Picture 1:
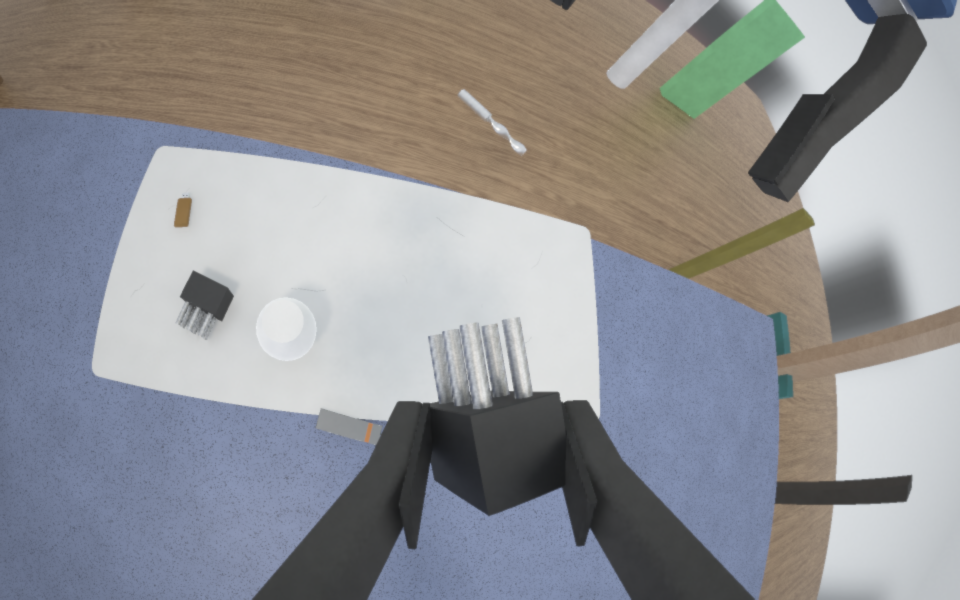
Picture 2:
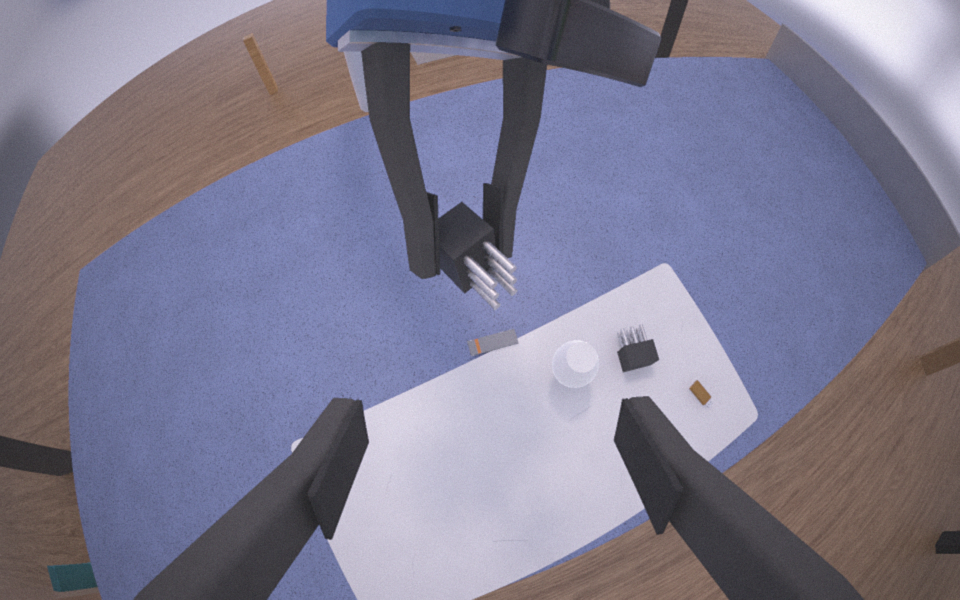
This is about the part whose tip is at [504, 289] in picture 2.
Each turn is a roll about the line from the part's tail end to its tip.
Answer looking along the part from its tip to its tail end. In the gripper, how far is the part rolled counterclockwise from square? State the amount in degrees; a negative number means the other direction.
27
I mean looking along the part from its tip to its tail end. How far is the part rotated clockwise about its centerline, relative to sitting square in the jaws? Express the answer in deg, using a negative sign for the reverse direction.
-27
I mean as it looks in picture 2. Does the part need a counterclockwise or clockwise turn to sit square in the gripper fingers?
clockwise
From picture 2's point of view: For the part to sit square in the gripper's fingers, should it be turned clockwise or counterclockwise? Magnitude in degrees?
27 degrees clockwise
